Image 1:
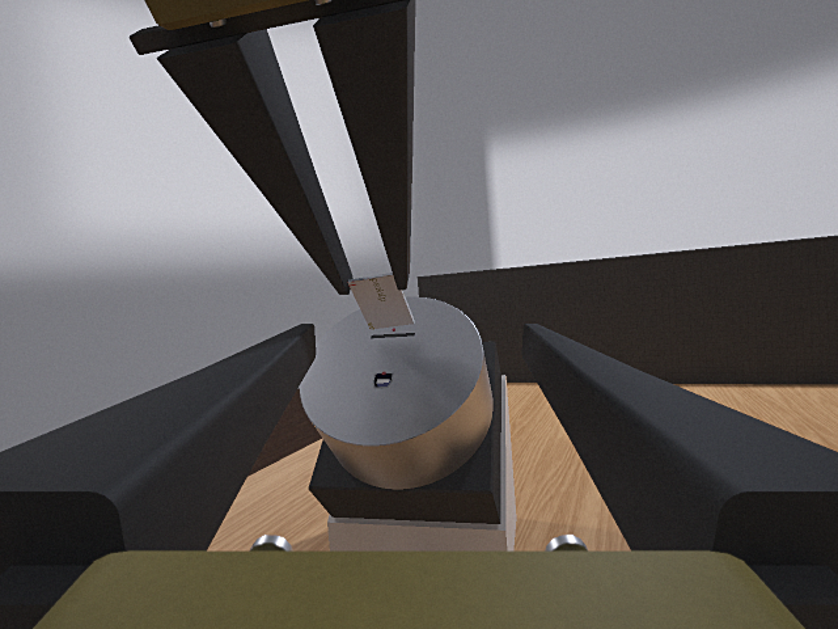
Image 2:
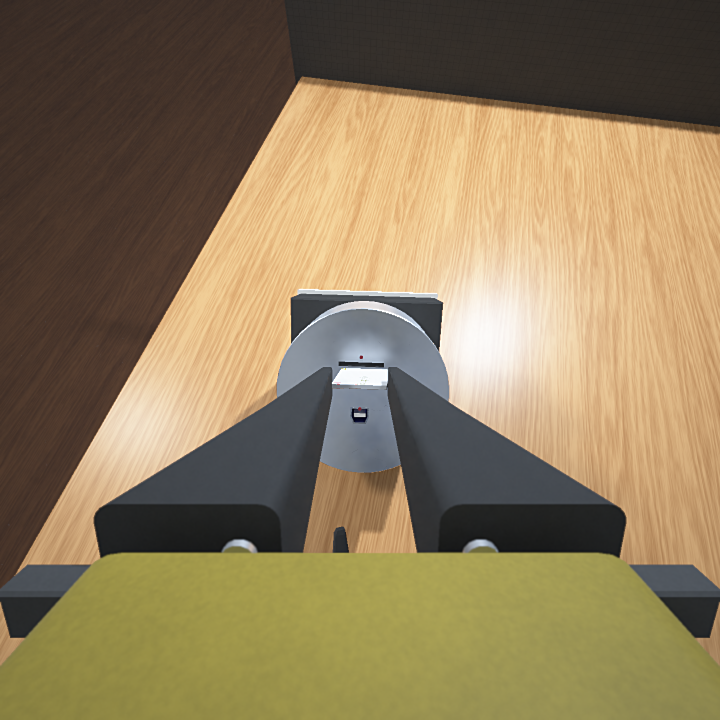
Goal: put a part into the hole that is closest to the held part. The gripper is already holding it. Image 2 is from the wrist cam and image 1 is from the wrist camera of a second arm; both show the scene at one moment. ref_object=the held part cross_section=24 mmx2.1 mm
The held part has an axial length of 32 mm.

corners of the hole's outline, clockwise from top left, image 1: (371,335), (415,332), (414,336), (370,338)

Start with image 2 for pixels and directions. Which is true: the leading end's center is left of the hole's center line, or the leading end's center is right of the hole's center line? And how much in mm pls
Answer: right, 2.3 mm
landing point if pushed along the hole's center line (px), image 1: (396,336)
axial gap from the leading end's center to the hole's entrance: 8.5 mm
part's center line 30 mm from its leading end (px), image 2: (359,385)

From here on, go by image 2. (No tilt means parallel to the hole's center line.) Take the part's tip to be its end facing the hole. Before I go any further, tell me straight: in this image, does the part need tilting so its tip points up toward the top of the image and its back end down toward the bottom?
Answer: Yes

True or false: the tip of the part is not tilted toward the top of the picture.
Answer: True
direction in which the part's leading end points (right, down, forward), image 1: [0.28, 0.73, 0.63]
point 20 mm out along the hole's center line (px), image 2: (359,374)

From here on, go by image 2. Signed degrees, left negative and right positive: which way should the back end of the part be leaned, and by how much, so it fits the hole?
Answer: +3.5°
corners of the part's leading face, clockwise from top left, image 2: (341,368), (388,369), (388,373), (341,372)
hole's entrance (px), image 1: (392,335)
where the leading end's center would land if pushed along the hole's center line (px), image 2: (365,366)
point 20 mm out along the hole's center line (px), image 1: (382,308)
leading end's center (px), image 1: (392,325)
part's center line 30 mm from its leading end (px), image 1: (372,280)
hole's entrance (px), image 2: (361,364)

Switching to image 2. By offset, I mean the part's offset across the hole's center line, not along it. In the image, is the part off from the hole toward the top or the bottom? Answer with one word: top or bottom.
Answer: bottom

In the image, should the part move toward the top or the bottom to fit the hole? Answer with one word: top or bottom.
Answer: top
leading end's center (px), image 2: (365,370)
